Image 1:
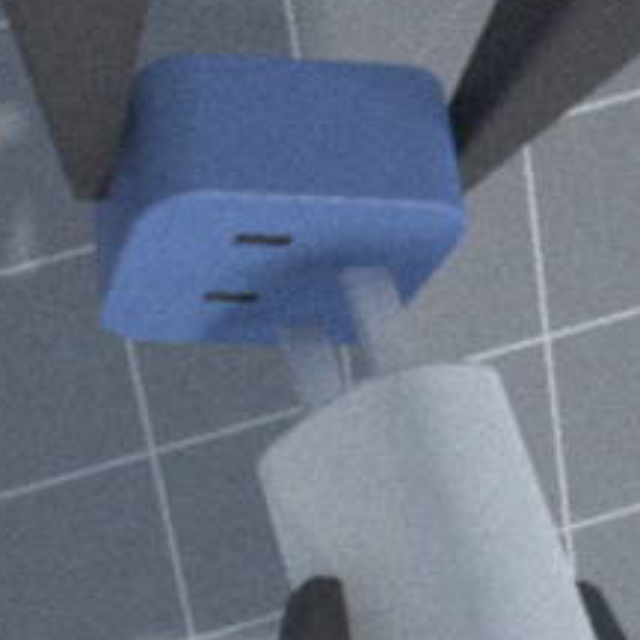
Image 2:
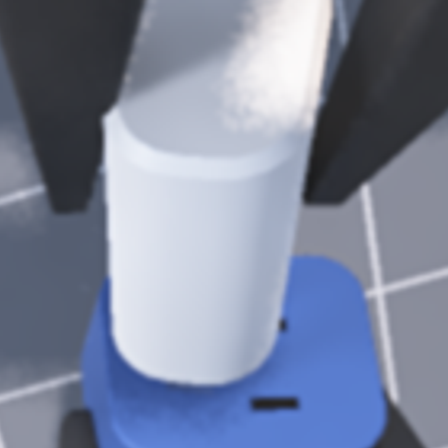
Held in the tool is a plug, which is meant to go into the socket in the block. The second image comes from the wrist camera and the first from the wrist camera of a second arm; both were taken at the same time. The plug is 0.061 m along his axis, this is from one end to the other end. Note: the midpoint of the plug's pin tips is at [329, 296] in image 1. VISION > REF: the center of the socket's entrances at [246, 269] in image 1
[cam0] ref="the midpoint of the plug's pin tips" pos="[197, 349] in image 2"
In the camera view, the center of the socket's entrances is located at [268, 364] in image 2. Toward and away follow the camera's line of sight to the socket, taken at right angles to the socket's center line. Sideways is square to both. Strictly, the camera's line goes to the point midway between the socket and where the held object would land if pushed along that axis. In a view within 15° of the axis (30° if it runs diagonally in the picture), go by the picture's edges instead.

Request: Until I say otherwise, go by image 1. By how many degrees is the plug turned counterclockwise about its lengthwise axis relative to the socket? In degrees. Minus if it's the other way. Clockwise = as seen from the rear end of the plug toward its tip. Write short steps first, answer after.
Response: Across its tip, its midline runs from [308, 296] to [350, 296]
Matched to the socket, that would run from [305, 299] to [353, 293]
So it's rolled about 15° clockwise
Answer: -15
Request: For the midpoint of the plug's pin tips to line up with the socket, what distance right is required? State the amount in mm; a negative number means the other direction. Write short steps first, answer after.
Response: Tip at [329, 296], socket at [246, 269]
Gap along the axis ≈ 2.3 mm
Pushed straight in, it lands at [327, 279]
Its miss has a component of 79.5 px right
Scale that way ≈ 8.56 px/mm
Offset = 79.5 / 8.56 = 9.3 mm
Answer: -9.3
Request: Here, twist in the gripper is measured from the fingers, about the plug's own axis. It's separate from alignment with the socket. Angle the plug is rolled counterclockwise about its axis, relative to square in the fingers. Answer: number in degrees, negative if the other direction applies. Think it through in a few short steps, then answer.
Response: Across its tip, its midline runs from [308, 296] to [350, 296]
Square in the fingers, that would run from [305, 299] to [353, 293]
So it's rolled about 15° clockwise
Answer: -15
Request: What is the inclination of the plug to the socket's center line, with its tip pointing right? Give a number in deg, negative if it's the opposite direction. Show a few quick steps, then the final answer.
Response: Tip at [329, 296]
30 mm back along its center line: [404, 523]
If it were straight, that would be at [358, 526]
The difference has a component of 46.7 px right
At about 9.23 px/mm, that's 46.7 / 9.23 = 5.1 mm
Its rear end leans asin(5.1 / 30) = 10° that way, so its tip points left
Answer: -10
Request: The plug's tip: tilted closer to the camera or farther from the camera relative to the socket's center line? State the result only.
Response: closer
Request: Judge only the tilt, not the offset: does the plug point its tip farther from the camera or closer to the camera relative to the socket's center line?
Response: closer
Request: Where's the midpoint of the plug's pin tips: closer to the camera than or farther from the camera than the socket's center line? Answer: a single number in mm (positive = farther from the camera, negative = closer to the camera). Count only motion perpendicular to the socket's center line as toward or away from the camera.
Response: 5.4
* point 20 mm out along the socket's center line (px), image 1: [261, 419]
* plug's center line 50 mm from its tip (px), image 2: [213, 120]
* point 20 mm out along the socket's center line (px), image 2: [310, 287]
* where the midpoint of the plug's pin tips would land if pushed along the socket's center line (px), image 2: [193, 357]
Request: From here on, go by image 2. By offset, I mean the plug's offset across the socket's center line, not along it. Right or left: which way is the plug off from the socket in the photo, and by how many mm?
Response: Left, 10.0 mm
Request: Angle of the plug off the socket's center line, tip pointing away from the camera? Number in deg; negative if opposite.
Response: 5
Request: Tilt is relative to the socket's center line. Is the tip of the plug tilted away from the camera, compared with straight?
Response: Yes
